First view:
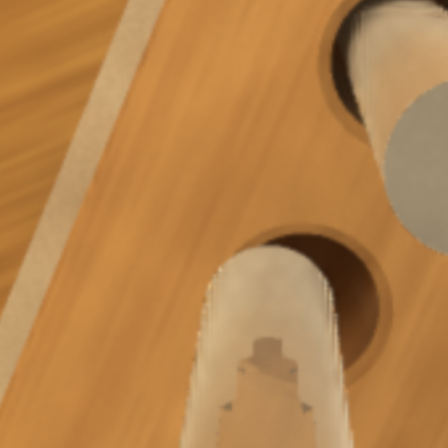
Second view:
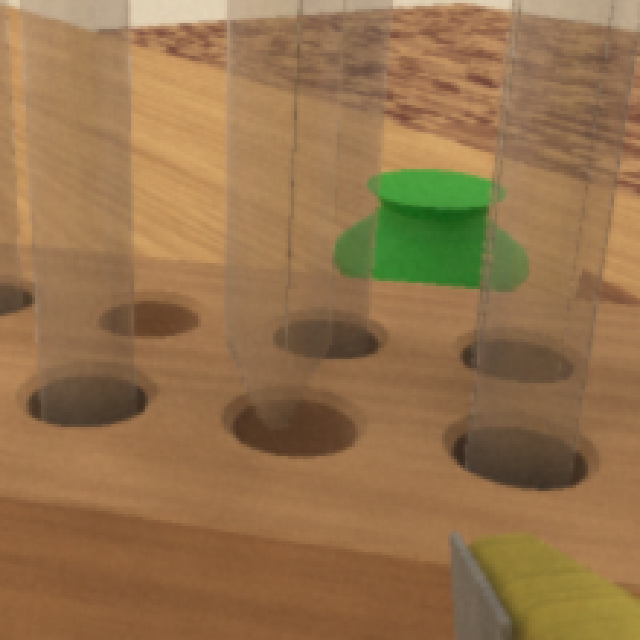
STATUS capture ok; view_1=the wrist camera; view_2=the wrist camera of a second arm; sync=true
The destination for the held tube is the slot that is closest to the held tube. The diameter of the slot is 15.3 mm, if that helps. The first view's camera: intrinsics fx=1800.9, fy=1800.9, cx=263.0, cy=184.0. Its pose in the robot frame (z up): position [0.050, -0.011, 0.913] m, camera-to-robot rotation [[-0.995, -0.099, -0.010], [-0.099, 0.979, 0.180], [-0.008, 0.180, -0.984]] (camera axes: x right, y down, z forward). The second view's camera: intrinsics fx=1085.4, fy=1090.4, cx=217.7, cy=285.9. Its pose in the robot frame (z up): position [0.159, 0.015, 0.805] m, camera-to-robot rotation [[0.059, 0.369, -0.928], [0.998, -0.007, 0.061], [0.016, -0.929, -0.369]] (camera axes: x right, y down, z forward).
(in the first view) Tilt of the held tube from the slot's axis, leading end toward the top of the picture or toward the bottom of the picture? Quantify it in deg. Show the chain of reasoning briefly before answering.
Leading end at (269, 283)
30 mm back along its center line: (267, 366)
If it were straight, that would be at (267, 371)
The difference has a component of 4.4 px toward the top of the picture
At about 11.98 px/mm, that's 4.4 / 11.98 = 0.4 mm
Its rear end leans asin(0.4 / 30) = 1° that way, so its leading end points toward the bottom of the picture
=> down, 1°

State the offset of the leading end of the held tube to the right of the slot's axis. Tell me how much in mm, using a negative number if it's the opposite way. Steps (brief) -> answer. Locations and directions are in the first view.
Leading end at (269, 283), slot at (302, 311)
Gap along the axis ≈ 1.5 mm
Pushed straight in, it lands at (269, 280)
Its miss has a component of 33.5 px to the left
Scale that way ≈ 10.21 px/mm
Offset = 33.5 / 10.21 = 3.3 mm
=> -3.3

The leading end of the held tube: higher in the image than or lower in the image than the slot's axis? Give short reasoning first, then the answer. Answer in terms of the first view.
Leading end at (269, 283), slot at (302, 311)
Gap along the axis ≈ 1.5 mm
Pushed straight in, it lands at (269, 280)
Its miss has a component of 31.3 px toward the top of the picture
Scale that way ≈ 9.93 px/mm
Offset = 31.3 / 9.93 = 3.2 mm
=> higher
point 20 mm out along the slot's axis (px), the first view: (305, 369)
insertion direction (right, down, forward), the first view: [0.01, -0.18, 0.98]
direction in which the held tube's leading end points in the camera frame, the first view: [0.01, -0.17, 0.99]
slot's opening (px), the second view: (294, 419)
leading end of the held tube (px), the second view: (275, 423)
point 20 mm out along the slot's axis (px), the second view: (302, 264)
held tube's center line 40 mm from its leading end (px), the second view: (284, 81)
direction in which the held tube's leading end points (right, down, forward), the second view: [0.00, 0.93, 0.37]
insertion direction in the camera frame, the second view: [-0.02, 0.93, 0.37]
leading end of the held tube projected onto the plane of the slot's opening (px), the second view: (274, 434)
